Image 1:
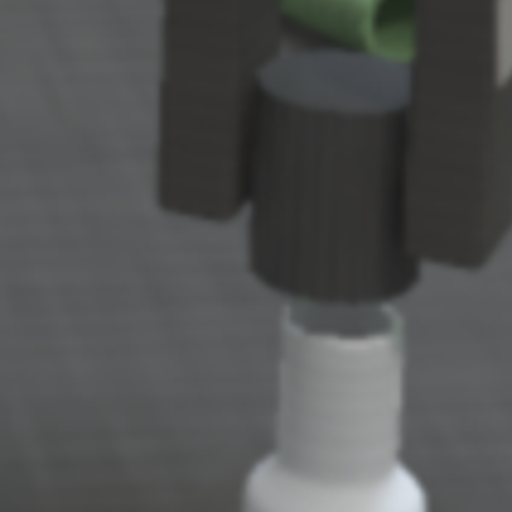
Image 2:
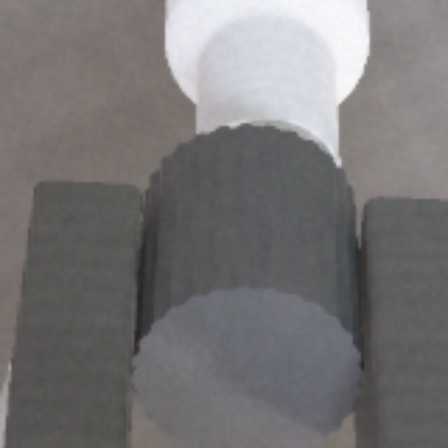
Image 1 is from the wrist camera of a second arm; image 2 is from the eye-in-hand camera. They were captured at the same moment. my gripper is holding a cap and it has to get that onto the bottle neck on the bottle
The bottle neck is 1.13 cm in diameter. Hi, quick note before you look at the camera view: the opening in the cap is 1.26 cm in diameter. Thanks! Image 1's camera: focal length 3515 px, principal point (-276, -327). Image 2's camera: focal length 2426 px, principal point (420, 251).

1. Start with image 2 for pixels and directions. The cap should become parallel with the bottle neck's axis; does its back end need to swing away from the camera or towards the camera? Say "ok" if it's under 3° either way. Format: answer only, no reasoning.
ok
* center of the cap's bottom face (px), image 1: (333, 269)
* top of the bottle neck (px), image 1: (343, 318)
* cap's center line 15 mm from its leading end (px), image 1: (341, 122)
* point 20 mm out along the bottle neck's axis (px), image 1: (354, 122)
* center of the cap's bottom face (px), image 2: (249, 210)
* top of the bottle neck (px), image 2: (267, 177)
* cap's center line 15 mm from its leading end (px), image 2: (248, 338)
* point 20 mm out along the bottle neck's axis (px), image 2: (266, 344)
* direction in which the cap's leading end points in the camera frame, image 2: [-0.05, -0.61, 0.79]
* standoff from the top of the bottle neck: 4.7 mm
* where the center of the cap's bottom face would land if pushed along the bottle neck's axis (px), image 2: (250, 174)
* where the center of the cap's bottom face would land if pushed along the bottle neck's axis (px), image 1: (331, 314)
